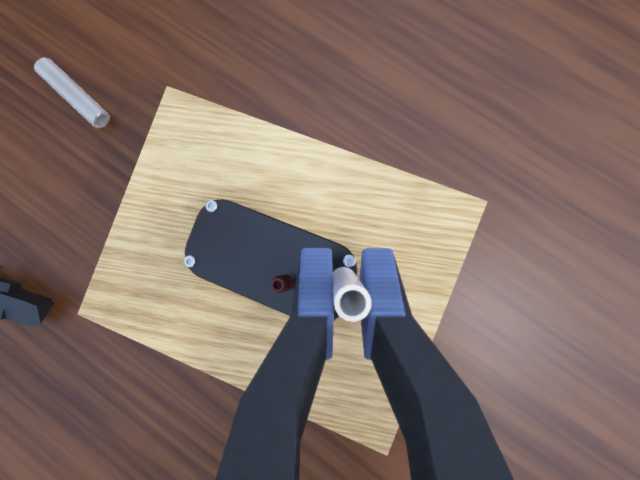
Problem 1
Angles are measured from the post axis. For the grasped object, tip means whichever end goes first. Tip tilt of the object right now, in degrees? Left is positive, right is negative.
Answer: +7°
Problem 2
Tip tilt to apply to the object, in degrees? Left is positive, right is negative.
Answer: -7°
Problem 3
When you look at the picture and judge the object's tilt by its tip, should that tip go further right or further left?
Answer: The tip should go further right.
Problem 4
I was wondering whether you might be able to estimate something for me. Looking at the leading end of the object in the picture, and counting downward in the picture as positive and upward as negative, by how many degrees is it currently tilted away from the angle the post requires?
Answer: -5°
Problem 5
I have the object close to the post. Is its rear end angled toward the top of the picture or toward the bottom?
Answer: Bottom
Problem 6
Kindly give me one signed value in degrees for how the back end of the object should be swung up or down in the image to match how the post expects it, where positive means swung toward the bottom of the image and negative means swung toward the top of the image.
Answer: -5°
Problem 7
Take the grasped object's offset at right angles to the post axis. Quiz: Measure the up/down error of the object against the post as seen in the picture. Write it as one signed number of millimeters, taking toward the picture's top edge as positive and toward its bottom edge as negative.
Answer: +2 mm
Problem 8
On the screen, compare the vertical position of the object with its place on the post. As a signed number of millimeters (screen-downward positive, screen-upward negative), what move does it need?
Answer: +2 mm
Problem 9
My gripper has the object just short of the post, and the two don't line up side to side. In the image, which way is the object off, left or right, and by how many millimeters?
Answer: Right, 27 mm
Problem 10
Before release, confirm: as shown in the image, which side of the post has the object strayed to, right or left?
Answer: Right
